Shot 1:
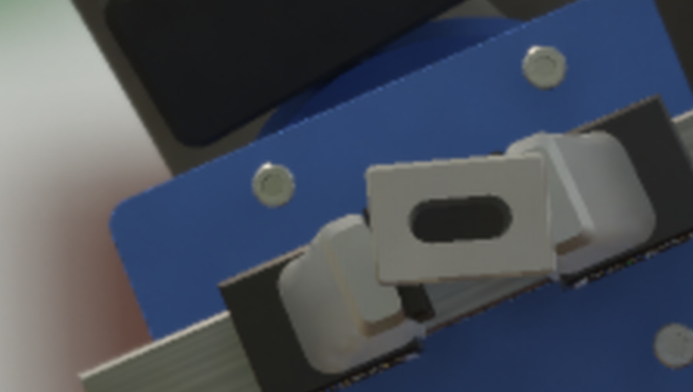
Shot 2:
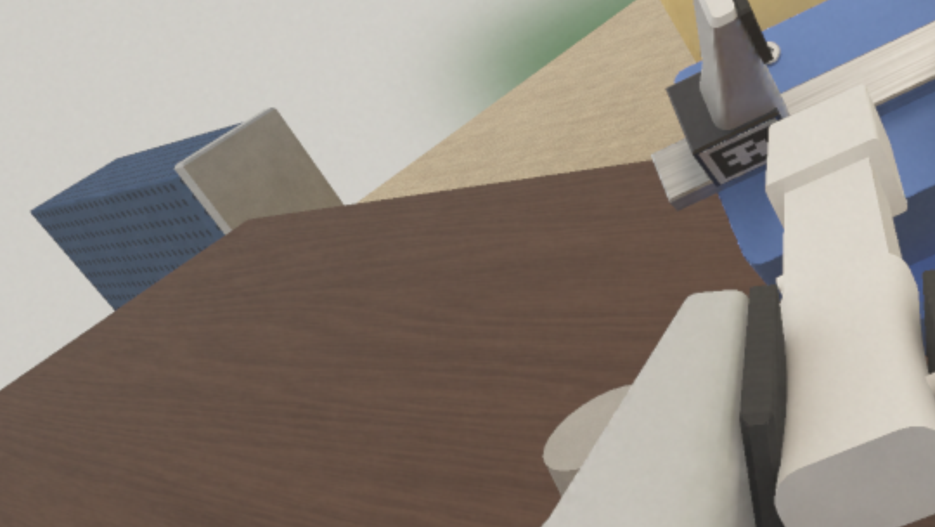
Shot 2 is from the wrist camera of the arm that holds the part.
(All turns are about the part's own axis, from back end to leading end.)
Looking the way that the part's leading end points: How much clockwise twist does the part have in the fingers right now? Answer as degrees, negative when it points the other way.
-19

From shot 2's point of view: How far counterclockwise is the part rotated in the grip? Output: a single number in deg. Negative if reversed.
19

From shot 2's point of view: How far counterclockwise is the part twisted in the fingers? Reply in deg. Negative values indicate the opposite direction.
19

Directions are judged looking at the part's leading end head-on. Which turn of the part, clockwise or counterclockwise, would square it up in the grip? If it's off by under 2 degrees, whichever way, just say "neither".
counterclockwise
